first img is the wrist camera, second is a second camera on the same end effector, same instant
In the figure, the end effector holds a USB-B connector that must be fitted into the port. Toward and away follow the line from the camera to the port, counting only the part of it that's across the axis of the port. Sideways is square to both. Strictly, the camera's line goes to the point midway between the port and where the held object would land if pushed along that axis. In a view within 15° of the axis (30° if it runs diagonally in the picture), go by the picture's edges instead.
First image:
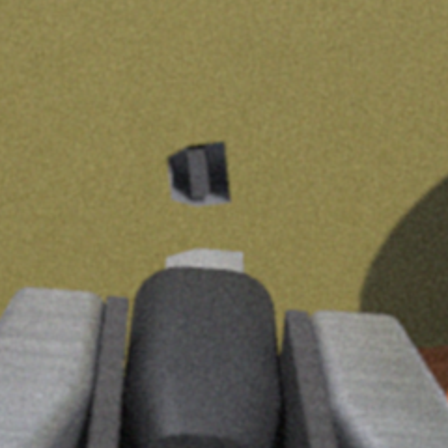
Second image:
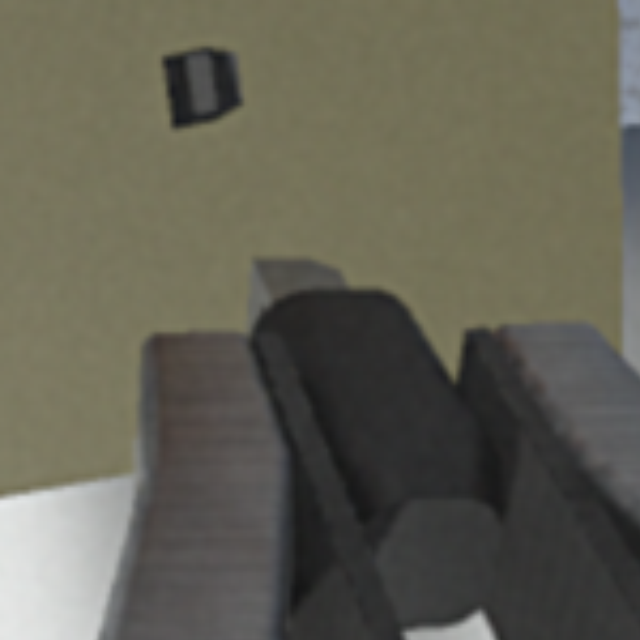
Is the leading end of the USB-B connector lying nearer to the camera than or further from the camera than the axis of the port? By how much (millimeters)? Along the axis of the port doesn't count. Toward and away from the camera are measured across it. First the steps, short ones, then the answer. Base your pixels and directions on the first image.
The first image: leading end at (201, 285), port at (198, 175)
The second image: leading end at (291, 299), port at (203, 86)
Let g be the gap along the axis, d the offset away from the first image's camera, and s the offset to the right in the first image
s ≈ -0.2 mm
In the first image it looks 10.9 mm out along the axis: 0.31 g + 0.95 d = 10.9
In the second image it looks 19.1 mm out along the axis: 0.39 g - 0.87 d - 0.3 s = 19.1
Solving: g = 43.1 mm, d = -2.6 mm
So: Nearer, 2.6 mm
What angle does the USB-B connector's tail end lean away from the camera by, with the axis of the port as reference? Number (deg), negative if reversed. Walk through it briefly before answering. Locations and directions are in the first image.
If it were straight, the USB-B connector would be seen about 23° from end-on
It's seen about 23° from end-on
Its tail end leans 23 - 23 = 0°
So: 0
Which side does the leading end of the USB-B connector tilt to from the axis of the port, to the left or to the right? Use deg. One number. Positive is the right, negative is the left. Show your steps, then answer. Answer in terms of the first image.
Leading end at (201, 285)
30 mm back along its center line: (199, 437)
If it were straight, that would be at (207, 432)
The difference has a component of 8.3 px to the left
At about 12.74 px/mm, that's 8.3 / 12.74 = 0.7 mm
Its tail end leans asin(0.7 / 30) = 1° that way, so its leading end points to the right
So: +1
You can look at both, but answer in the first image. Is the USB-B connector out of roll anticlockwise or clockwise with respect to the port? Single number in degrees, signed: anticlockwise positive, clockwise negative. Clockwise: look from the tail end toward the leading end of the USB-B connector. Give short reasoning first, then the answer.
Across its leading end, its midline runs from (164, 282) to (238, 288)
Matched to the port, that would run from (164, 289) to (238, 282)
So it's rolled about 11° clockwise
So: -11
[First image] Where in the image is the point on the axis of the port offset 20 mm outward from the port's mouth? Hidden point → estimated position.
(200, 229)
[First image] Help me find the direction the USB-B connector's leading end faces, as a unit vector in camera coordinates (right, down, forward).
[0.07, -0.35, 0.93]
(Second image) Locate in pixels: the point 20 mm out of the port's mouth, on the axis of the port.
(238, 163)
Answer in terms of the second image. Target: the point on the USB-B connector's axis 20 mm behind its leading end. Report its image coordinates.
(352, 421)
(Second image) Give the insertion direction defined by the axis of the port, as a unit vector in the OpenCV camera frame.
[0.00, -0.51, 0.86]
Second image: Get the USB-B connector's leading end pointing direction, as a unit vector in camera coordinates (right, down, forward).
[-0.02, -0.50, 0.87]
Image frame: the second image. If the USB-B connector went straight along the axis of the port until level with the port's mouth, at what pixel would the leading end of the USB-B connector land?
(206, 108)
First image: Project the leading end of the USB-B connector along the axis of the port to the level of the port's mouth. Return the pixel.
(196, 156)
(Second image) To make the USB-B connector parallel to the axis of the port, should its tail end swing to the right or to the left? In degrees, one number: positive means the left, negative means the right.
+1
